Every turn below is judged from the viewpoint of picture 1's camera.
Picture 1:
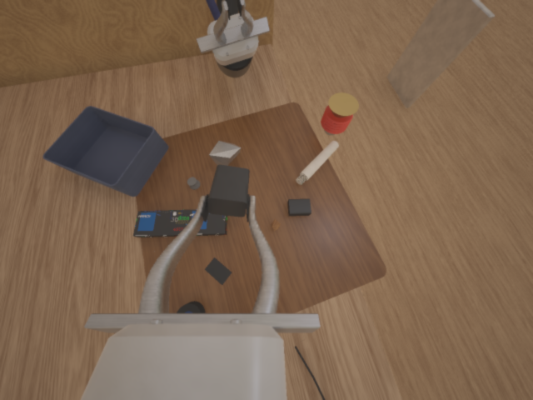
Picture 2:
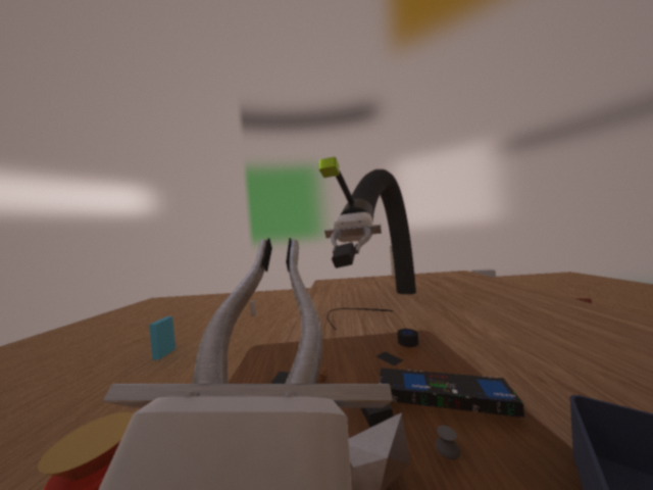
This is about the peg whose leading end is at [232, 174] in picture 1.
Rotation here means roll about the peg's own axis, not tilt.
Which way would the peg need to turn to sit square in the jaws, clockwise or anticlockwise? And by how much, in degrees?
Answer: Anticlockwise, 11 degrees
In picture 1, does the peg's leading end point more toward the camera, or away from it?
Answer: Away
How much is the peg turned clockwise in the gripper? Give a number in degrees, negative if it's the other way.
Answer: 11
